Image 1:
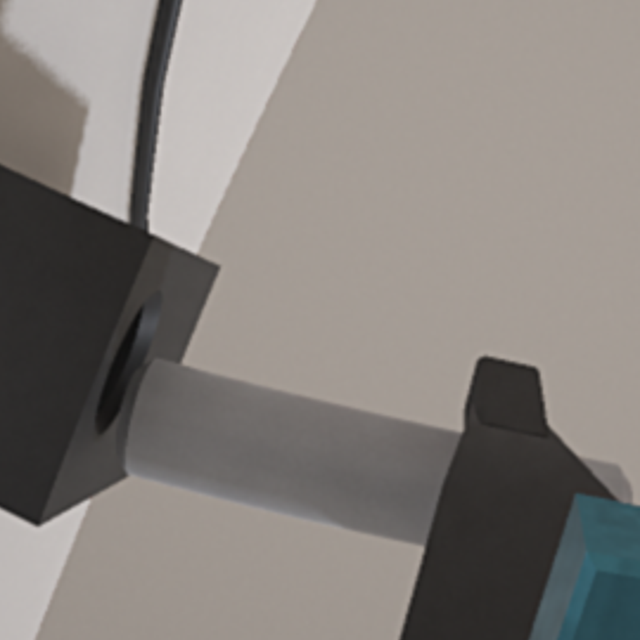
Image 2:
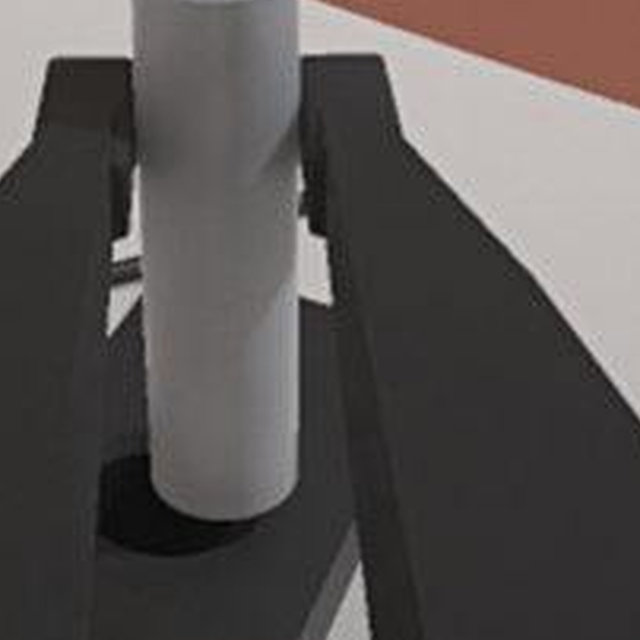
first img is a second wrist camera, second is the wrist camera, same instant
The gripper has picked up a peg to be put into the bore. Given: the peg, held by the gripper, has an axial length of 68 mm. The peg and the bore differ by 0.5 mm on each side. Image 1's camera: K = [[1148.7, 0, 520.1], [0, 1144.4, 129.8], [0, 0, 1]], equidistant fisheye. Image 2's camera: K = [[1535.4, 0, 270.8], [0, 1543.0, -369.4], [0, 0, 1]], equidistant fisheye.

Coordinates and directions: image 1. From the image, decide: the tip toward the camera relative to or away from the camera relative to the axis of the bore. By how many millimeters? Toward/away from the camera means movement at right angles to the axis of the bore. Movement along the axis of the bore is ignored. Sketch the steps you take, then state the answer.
Image 1: tip at (129, 412), bore at (128, 362)
Image 2: tip at (224, 484), bore at (161, 491)
Let g be the gap along the axis, d the offset away from image 1's camera, and s the offset downward in image 1
s ≈ 6.1 mm
In image 1 it looks 2.6 mm out along the axis: 0.98 g + 0.18 d = 2.6
In image 2 it looks 2.0 mm out along the axis: 0.7 g + 0.65 d - 0.28 s = 2.0
Solving: g = 2.0 mm, d = 3.5 mm
Answer: 3.5 mm away
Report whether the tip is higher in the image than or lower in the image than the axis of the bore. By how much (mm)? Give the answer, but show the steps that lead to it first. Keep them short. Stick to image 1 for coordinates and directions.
Tip at (129, 412), bore at (128, 362)
Gap along the axis ≈ 2.0 mm
Pushed straight in, it lands at (115, 406)
Its miss has a component of 45.2 px down in the image
Scale that way ≈ 7.4 px/mm
Offset = 45.2 / 7.4 = 6.1 mm
Answer: 6.1 mm lower
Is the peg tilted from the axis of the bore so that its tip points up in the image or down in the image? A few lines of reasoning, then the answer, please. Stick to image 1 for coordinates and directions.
Tip at (129, 412)
30 mm back along its center line: (346, 467)
If it were straight, that would be at (335, 500)
The difference has a component of 34.5 px up in the image
At about 7.39 px/mm, that's 34.5 / 7.39 = 4.7 mm
Its tail end leans asin(4.7 / 30) = 9° that way, so its tip points down in the image
Answer: down
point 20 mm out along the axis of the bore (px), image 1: (267, 423)
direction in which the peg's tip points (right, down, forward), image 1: [-0.97, -0.24, -0.08]
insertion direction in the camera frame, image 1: [-0.92, -0.38, -0.05]
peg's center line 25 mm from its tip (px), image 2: (220, 313)
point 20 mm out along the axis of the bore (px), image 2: (181, 366)
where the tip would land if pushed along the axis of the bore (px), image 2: (222, 496)
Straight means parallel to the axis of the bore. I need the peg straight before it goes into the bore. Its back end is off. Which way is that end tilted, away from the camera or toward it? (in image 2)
Away from the camera.
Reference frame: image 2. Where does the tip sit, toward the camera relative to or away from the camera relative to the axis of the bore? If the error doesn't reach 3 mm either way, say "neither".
neither
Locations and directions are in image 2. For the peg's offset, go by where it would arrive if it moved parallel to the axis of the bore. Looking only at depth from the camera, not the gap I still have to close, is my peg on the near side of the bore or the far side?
It's on the far side.
